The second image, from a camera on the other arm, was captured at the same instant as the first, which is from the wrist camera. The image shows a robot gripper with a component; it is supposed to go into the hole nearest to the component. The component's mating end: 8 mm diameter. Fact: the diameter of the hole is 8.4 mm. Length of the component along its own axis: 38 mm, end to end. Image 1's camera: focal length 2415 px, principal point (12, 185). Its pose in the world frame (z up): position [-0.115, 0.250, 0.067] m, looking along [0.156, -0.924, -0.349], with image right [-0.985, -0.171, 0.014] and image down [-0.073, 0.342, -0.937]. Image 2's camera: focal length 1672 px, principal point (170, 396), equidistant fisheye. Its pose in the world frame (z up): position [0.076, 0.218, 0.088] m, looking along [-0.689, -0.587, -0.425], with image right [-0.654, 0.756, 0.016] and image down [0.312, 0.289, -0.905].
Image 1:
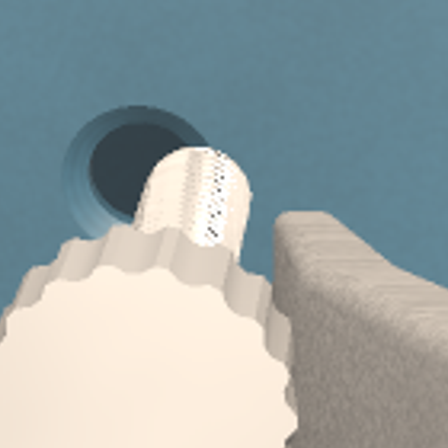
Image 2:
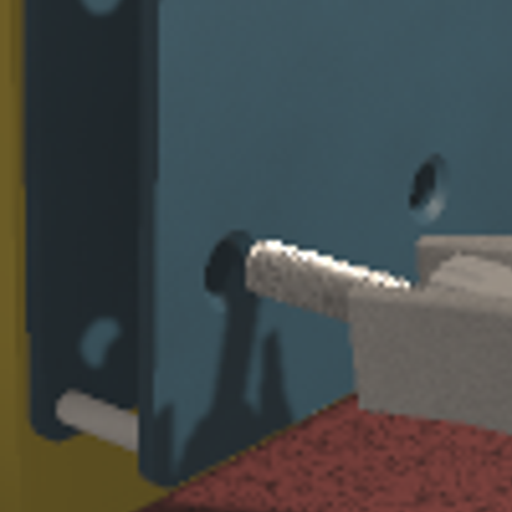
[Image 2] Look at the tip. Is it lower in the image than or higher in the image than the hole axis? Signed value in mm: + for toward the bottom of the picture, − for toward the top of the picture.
-2

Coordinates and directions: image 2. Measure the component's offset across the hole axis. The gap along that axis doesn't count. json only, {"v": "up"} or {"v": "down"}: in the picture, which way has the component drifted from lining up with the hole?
{"v": "up"}

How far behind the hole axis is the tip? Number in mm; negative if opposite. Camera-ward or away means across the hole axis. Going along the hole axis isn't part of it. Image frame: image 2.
+4

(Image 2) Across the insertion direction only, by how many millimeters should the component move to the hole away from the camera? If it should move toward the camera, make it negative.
-4 mm
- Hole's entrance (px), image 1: (140, 181)
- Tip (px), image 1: (198, 195)
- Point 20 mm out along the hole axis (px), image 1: (104, 282)
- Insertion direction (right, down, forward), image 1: [0.17, -0.34, 0.92]
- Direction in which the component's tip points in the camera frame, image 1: [0.17, -0.34, 0.92]
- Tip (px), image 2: (260, 265)
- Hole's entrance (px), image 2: (230, 270)
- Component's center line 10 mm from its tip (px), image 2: (317, 283)
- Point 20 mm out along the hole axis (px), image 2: (346, 307)
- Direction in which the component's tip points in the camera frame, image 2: [-0.76, -0.29, 0.59]
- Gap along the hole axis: 2 mm
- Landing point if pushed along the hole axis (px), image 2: (250, 263)
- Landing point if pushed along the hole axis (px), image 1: (200, 187)

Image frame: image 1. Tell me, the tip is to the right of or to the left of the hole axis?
Right

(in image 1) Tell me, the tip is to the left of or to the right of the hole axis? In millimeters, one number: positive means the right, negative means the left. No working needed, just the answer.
+4
